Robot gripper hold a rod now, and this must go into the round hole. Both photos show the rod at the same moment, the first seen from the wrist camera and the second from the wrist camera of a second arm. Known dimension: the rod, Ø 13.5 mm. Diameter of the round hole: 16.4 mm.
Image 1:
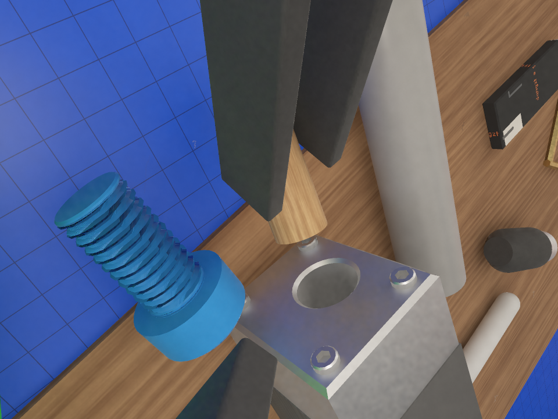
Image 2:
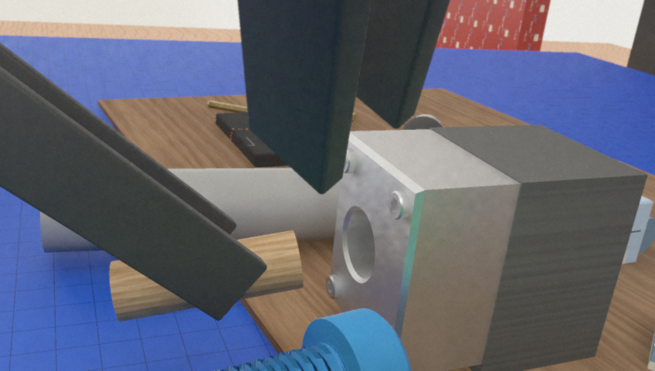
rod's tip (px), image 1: (301,231)
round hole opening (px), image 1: (325,281)
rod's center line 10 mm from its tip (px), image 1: (287,194)
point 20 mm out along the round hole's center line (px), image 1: (297,219)
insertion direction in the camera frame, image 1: [0.38, 0.81, 0.45]
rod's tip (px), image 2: (297,259)
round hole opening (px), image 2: (357,244)
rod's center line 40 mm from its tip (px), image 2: (121,290)
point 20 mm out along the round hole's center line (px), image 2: (277,252)
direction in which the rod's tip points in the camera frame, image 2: [0.98, -0.16, 0.15]
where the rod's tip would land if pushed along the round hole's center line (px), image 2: (354,253)
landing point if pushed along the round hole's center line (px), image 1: (321,275)

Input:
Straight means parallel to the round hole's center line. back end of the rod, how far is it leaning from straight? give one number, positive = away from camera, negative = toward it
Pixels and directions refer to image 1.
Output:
+14.2°

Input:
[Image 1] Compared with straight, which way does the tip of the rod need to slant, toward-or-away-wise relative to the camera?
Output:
Away from the camera

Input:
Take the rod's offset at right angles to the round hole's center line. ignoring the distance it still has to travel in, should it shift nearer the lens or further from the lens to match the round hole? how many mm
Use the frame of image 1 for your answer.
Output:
nearer the lens, 3.3 mm

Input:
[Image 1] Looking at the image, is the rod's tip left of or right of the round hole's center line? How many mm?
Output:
left, 0.3 mm
